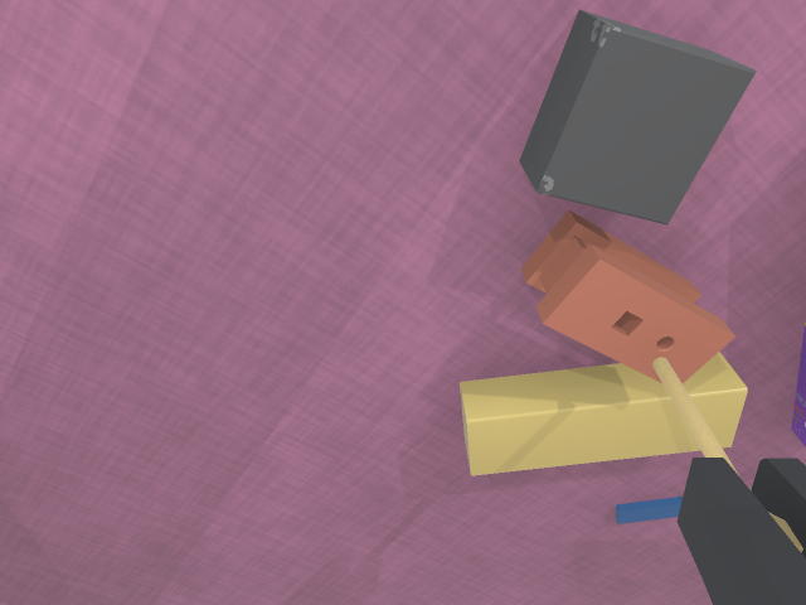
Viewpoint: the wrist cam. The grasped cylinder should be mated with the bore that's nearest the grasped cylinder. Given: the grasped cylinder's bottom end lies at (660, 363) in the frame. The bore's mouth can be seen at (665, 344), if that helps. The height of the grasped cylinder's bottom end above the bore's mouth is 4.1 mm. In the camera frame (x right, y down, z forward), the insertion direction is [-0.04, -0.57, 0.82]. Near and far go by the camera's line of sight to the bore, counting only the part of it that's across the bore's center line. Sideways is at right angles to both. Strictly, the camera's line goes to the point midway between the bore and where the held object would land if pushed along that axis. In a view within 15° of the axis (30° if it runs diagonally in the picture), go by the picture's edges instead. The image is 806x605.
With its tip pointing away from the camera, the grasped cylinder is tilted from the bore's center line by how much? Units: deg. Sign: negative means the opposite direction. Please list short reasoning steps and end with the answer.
Tip at (660, 363)
30 mm back along its center line: (707, 442)
If it were straight, that would be at (712, 448)
The difference has a component of 7.6 px nearer to the camera
At about 2.78 px/mm, that's 7.6 / 2.78 = 2.7 mm
Its rear end leans asin(2.7 / 30) = 5° that way, so its tip points further from the camera
So: 5

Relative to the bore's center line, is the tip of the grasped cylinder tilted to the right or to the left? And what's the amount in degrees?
0 degrees
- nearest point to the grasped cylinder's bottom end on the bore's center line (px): (671, 353)
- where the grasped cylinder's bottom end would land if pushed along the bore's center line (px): (654, 353)
